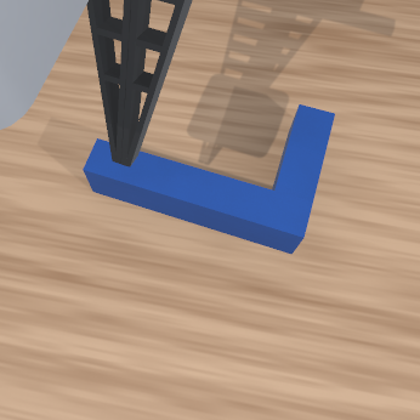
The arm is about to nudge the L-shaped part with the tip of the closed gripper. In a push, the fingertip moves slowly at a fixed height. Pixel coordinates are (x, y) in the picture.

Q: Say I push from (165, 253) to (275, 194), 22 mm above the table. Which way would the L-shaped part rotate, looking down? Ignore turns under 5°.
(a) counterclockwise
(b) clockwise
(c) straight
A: a
